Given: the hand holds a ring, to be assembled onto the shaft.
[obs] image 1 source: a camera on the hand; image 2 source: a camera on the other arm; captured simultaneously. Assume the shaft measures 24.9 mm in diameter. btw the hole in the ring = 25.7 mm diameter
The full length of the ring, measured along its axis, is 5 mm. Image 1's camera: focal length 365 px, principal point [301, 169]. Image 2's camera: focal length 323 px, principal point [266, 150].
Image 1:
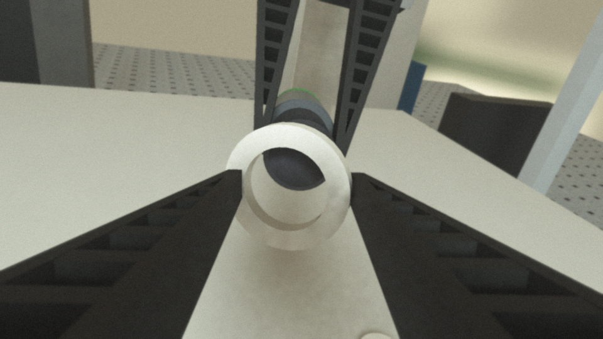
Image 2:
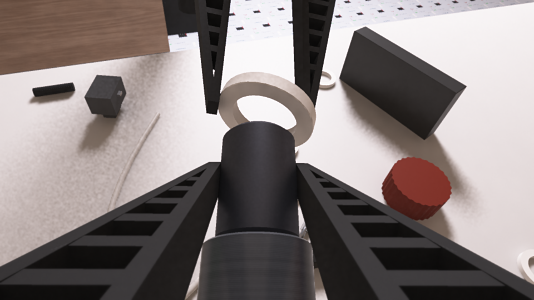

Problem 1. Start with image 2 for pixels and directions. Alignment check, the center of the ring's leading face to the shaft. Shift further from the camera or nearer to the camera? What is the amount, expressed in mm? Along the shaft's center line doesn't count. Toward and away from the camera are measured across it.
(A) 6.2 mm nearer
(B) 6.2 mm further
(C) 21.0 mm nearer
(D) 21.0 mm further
A

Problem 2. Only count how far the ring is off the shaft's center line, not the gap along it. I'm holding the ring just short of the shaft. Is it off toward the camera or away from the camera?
It's off away from the camera.

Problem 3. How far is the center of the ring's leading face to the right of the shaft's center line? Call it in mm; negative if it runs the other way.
+1.9

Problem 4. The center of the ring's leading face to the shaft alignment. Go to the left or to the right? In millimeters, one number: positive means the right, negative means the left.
-1.9

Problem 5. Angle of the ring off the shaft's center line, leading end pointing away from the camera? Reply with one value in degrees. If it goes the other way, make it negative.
-4

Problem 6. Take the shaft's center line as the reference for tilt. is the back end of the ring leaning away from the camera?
yes

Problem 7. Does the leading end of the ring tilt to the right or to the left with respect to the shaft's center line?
Left

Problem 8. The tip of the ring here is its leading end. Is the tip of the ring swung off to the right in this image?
No.

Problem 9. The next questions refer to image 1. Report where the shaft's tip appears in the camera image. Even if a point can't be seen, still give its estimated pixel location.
[300, 157]

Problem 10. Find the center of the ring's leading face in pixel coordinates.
[289, 184]

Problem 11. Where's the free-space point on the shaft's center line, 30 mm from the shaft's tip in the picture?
[302, 186]

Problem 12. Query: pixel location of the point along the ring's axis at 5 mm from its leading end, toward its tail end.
[284, 189]

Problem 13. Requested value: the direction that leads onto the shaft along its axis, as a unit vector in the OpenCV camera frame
[-0.02, -0.28, 0.96]

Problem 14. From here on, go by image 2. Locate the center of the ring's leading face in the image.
[264, 119]

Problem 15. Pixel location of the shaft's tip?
[258, 137]

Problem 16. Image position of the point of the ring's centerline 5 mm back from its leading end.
[267, 110]

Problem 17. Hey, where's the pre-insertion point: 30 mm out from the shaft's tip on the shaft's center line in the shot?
[259, 73]

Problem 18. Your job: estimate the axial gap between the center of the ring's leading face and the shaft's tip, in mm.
12.0 mm

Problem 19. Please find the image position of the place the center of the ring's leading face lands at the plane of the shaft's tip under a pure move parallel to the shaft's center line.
[263, 146]

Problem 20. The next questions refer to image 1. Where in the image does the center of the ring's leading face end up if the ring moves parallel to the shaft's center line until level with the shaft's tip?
[290, 173]
